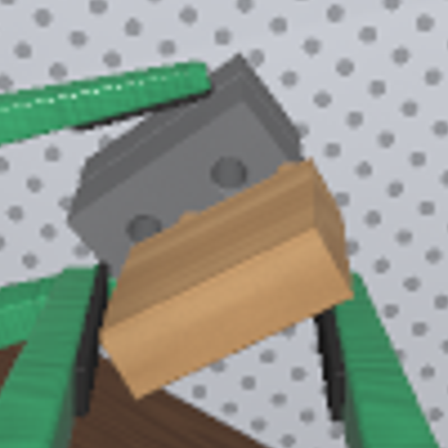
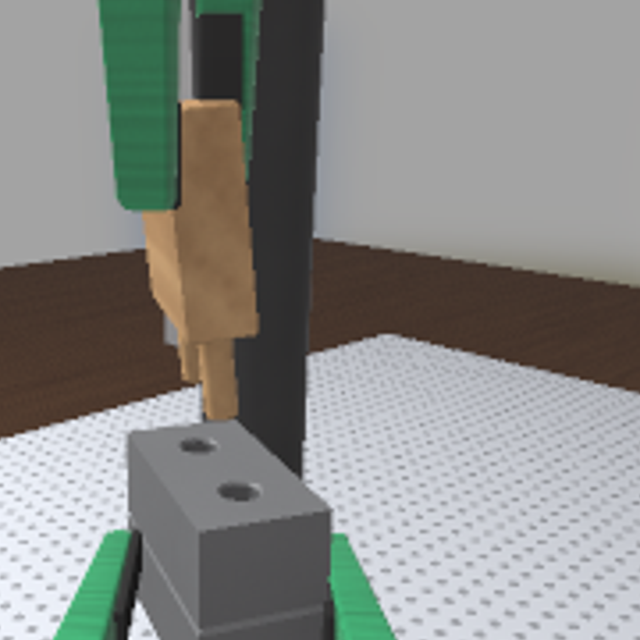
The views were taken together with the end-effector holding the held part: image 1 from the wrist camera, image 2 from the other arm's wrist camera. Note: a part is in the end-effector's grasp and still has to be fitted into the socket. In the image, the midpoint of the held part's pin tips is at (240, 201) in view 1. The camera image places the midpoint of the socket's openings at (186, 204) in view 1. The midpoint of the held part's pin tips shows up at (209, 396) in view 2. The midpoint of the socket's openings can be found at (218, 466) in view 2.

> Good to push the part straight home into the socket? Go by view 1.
No. Swing the part's back end 3.8° right and 5.0° away from the camera, pivoting on its tip. Twist it 7.0° counterclockwise, as seen from its back end. Move the part 9.6 mm left and 4.7 mm away from the camera. Then guide it straight in.

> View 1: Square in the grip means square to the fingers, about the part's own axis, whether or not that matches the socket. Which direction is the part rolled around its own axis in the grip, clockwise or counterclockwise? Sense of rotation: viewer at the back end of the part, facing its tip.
Counterclockwise

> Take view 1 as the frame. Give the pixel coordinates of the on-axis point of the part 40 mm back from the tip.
(226, 293)

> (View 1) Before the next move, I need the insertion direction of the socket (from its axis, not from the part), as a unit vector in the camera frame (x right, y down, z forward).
[0.00, -0.35, 0.94]

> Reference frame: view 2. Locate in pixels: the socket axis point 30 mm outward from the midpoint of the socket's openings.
(220, 286)

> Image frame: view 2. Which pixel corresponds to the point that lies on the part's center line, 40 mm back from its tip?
(183, 159)

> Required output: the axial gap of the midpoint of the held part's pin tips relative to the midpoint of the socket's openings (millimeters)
8.5 mm

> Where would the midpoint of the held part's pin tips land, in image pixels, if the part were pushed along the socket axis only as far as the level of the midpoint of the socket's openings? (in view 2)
(209, 442)

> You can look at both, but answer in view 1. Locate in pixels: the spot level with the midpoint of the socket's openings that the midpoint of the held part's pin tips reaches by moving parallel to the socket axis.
(239, 182)

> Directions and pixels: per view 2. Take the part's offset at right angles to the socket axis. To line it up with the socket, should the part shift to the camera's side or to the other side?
the camera's side

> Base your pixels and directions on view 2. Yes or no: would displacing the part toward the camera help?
Yes
